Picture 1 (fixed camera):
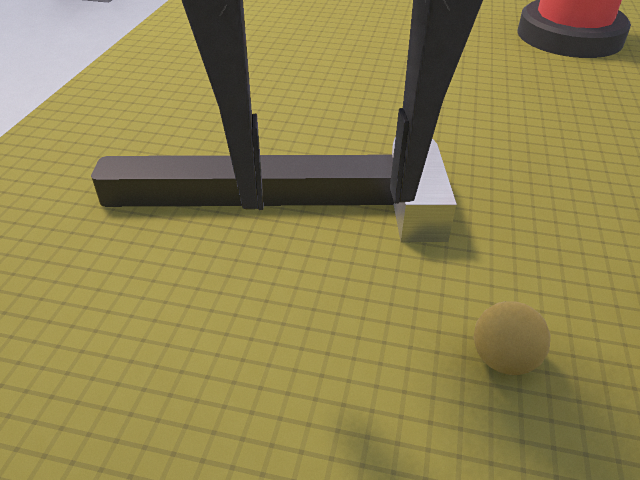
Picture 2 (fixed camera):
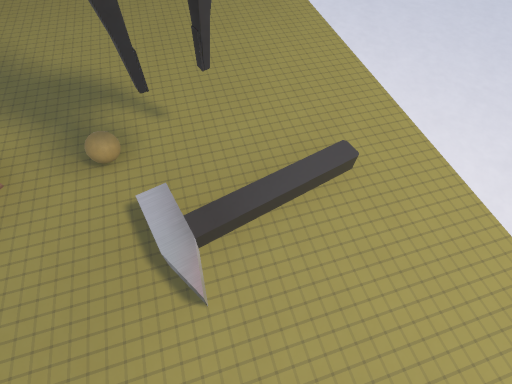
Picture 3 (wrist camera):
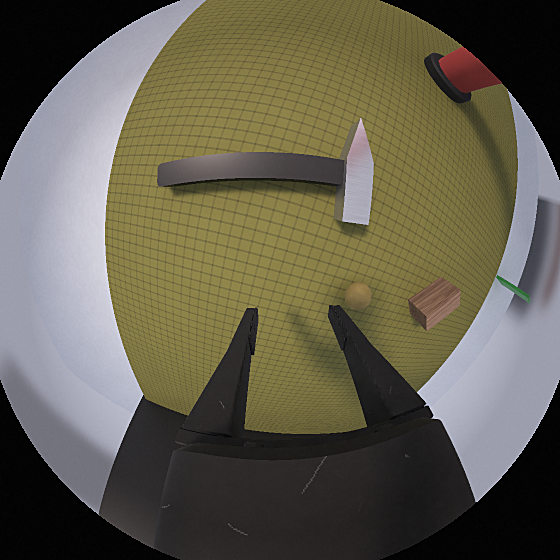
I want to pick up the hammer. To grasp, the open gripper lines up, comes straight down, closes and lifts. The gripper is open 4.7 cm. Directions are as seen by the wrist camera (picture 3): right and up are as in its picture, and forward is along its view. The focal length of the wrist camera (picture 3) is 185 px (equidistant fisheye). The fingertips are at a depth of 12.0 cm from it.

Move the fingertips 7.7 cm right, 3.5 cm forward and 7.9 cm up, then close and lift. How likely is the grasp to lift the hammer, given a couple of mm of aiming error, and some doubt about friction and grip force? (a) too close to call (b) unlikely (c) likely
b

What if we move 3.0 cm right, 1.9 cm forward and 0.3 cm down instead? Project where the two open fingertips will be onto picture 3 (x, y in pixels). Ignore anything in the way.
(300, 312) and (357, 309)

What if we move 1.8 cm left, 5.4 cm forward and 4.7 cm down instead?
(247, 349) and (294, 348)
